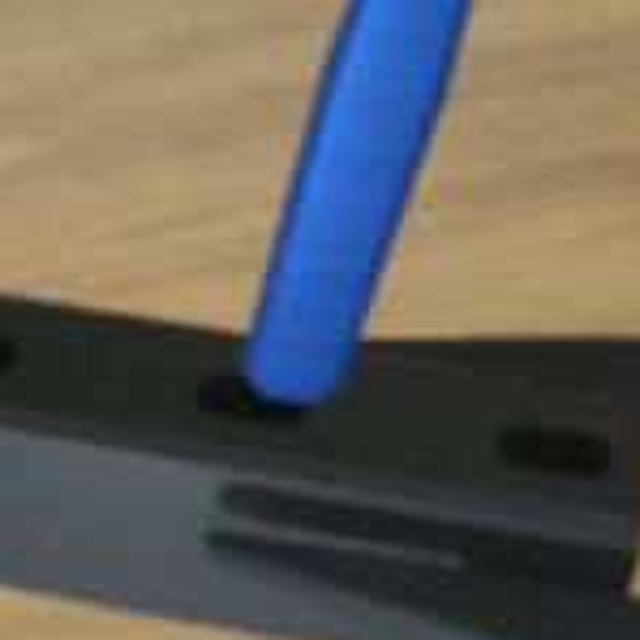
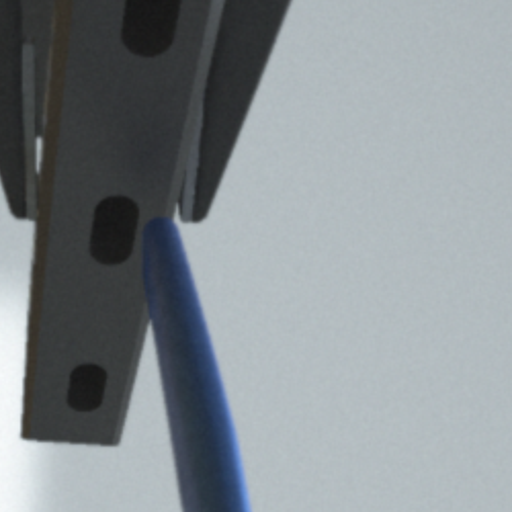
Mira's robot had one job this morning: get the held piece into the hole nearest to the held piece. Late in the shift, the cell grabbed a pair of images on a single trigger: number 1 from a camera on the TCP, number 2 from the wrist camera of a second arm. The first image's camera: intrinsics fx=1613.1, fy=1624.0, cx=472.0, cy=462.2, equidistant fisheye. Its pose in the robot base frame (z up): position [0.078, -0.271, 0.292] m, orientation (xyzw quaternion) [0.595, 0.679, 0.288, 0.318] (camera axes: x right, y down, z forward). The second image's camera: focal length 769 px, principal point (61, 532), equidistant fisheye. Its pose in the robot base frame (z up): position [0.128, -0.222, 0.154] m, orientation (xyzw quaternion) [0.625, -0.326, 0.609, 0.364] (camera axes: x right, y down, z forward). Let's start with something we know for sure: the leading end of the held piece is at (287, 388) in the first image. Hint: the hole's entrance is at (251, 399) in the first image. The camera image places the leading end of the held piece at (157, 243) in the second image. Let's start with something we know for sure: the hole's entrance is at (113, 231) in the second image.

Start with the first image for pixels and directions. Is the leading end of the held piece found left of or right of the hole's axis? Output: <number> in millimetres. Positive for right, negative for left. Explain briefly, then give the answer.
Leading end at (287, 388), hole at (251, 399)
Gap along the axis ≈ 10.2 mm
Pushed straight in, it lands at (287, 440)
Its miss has a component of 35.0 px right
Scale that way ≈ 7.97 px/mm
Offset = 35.0 / 7.97 = 4.4 mm
Answer: +4.4

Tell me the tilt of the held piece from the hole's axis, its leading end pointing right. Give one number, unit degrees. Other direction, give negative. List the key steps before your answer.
Leading end at (287, 388)
50 mm back along its center line: (386, 77)
If it were straight, that would be at (287, 57)
The difference has a component of 98.0 px right
At about 10.39 px/mm, that's 98.0 / 10.39 = 9.4 mm
Its tail end leans asin(9.4 / 50) = 11° that way, so its leading end points left
Answer: -11

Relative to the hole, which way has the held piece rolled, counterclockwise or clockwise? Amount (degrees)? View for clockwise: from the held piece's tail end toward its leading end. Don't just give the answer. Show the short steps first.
Across its leading end, its midline runs from (256, 382) to (317, 393)
Matched to the hole, that would run from (257, 379) to (317, 397)
So it's rolled about 8° counterclockwise
Answer: 8° counterclockwise

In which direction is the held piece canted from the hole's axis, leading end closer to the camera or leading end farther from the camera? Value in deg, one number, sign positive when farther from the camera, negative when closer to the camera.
+2

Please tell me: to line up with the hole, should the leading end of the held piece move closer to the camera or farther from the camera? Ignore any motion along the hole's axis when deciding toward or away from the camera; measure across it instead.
Farther

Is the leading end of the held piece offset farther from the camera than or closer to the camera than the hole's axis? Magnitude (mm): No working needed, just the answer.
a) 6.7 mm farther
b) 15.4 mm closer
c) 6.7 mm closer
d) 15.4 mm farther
c
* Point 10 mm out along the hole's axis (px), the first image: (250, 347)
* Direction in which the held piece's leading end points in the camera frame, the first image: [-0.28, 0.56, 0.78]
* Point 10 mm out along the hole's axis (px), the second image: (116, 269)
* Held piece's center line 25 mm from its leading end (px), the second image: (178, 332)
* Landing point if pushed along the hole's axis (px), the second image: (152, 205)

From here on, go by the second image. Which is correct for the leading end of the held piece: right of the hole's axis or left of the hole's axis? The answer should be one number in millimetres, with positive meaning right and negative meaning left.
+6.6

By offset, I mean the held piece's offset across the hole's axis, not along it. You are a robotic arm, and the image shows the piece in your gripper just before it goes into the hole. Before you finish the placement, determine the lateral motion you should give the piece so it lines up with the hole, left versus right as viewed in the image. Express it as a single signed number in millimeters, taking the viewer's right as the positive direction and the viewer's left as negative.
-6.6 mm
